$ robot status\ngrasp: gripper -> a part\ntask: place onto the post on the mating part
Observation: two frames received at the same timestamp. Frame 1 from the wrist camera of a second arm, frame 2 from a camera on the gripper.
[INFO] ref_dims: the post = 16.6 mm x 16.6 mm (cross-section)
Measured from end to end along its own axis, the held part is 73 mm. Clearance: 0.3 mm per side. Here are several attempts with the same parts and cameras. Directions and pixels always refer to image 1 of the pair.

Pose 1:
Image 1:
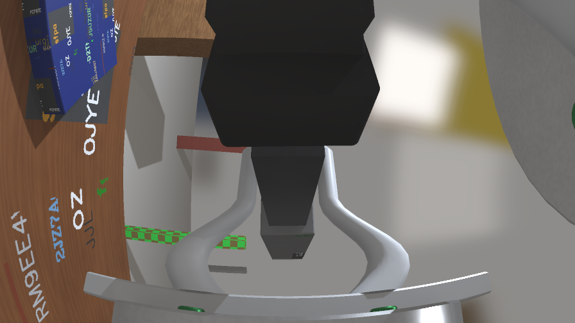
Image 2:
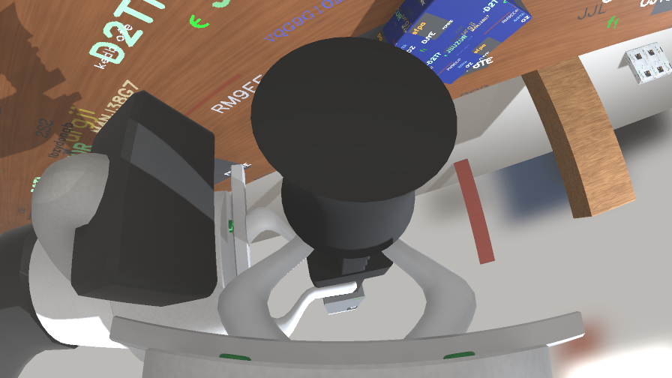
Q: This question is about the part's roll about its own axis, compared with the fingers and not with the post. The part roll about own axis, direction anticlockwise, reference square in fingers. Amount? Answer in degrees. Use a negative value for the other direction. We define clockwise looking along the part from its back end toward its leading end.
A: 11.2
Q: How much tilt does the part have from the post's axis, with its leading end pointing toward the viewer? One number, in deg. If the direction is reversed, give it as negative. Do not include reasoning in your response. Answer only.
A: 0.1

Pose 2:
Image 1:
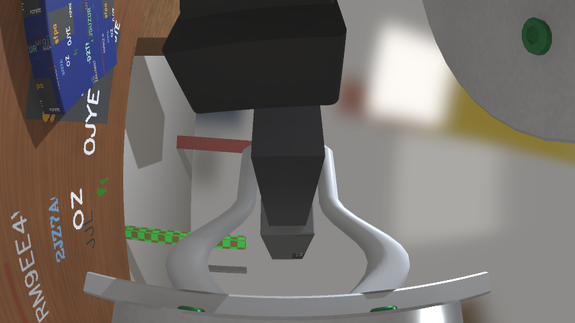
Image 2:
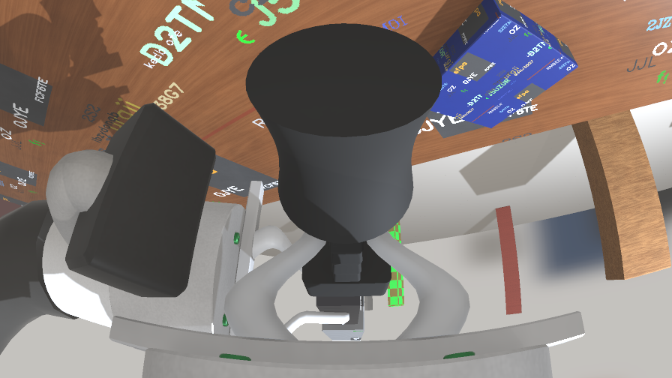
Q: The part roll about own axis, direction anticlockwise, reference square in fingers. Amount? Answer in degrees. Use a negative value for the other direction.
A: 0.0
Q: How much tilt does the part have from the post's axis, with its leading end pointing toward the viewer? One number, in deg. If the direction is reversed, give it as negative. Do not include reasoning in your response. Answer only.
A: 1.1

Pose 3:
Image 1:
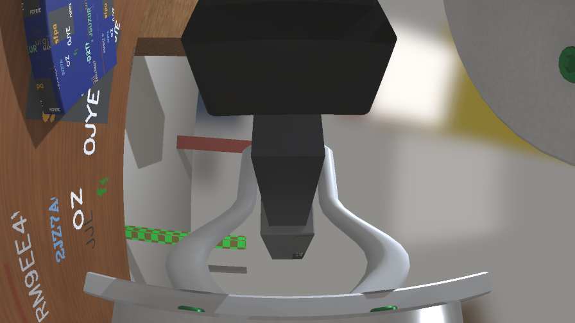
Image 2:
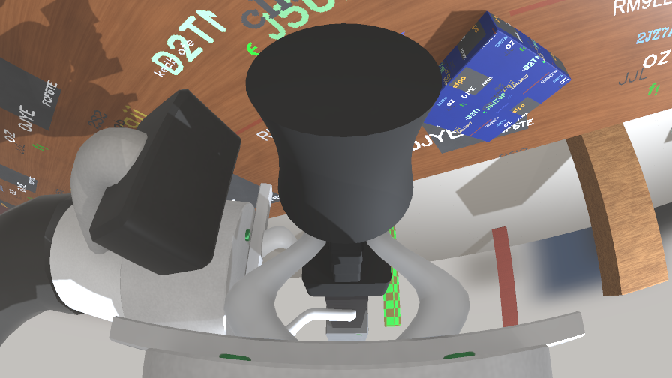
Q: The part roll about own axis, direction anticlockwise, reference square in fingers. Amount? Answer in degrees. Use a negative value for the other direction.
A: 0.0
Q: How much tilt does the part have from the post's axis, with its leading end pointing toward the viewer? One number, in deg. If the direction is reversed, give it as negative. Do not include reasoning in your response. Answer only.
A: 0.0

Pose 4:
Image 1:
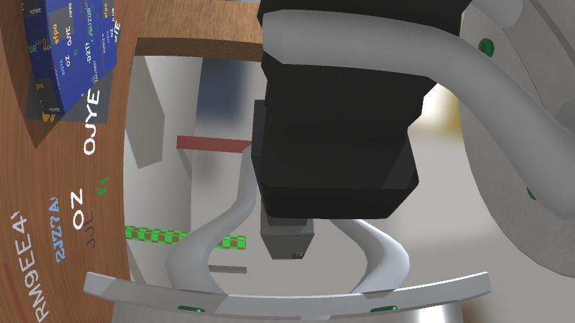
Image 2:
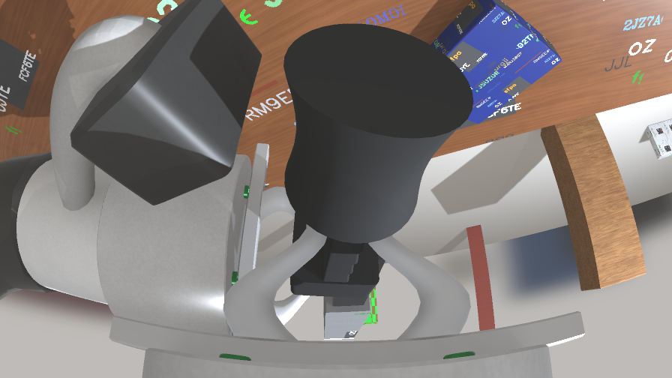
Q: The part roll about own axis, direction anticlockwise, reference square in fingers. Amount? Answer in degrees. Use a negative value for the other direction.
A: 0.0
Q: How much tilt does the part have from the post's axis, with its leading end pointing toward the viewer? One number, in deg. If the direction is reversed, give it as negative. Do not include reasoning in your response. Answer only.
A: 4.5

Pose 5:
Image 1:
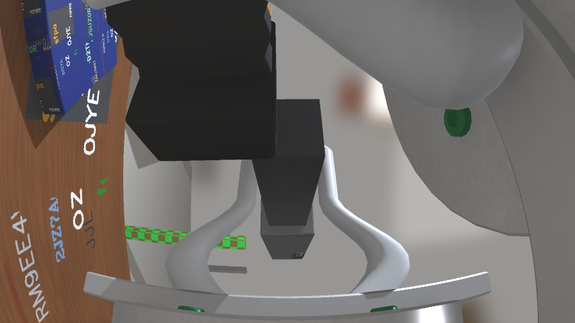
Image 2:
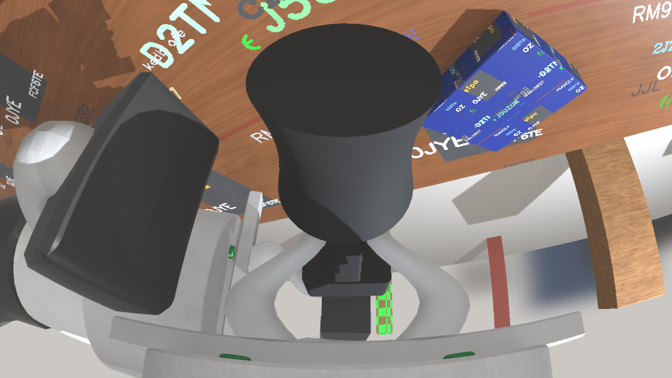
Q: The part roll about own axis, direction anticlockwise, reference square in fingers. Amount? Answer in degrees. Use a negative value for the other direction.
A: 0.0
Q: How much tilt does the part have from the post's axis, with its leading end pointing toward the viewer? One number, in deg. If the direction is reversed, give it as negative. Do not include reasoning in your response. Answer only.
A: -1.9
